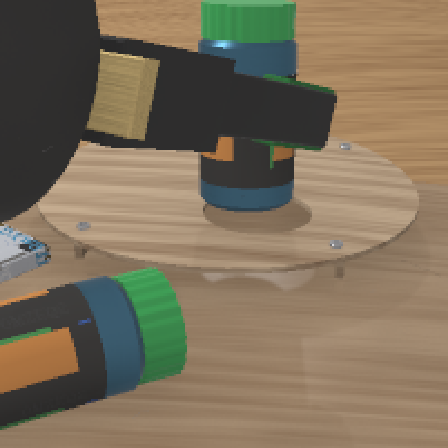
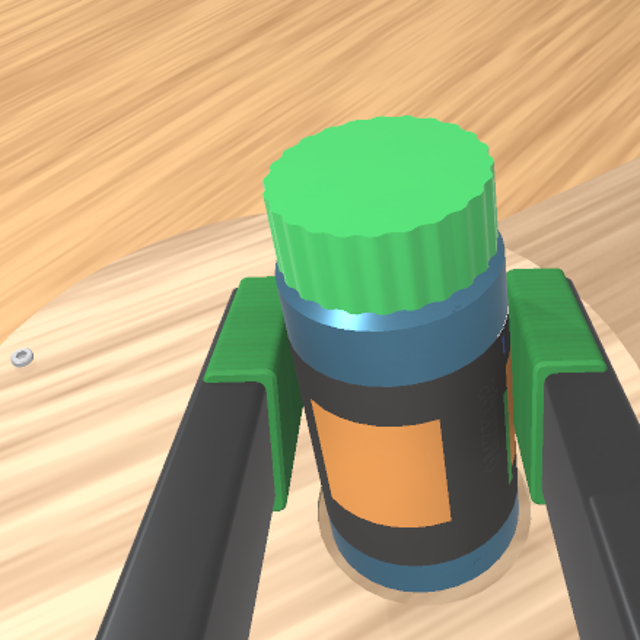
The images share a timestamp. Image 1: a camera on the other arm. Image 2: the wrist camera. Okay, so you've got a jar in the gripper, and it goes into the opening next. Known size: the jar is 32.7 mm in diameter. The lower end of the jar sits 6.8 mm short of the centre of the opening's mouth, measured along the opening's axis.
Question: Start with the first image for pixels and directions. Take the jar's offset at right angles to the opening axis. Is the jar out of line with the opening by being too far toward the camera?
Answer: Yes
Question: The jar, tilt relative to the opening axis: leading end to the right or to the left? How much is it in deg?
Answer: 1° right
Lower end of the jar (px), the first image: (246, 199)
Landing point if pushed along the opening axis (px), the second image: (425, 537)
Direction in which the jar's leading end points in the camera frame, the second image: [0.12, 0.84, 0.53]
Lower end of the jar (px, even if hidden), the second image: (424, 515)
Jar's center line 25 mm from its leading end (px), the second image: (410, 412)
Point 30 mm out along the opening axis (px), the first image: (260, 133)
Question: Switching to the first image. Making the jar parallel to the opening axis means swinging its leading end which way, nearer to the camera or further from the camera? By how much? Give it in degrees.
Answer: 7° further
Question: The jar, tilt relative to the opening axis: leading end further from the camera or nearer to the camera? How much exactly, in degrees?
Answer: 7° nearer
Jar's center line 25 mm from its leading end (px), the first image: (247, 131)
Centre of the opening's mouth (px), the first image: (257, 211)
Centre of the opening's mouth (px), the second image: (423, 503)
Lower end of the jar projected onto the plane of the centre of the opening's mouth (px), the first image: (246, 217)
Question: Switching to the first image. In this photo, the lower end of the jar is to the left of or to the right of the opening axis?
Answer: Left
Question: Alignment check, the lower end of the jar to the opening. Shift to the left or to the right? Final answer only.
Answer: Right
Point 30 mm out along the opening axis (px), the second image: (422, 395)
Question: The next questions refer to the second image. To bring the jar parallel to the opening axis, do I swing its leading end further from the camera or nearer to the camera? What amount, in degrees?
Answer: 5° further
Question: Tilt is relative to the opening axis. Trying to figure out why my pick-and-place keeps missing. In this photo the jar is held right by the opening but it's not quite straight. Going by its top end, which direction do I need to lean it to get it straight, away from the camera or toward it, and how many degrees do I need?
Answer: Toward the camera, 5°
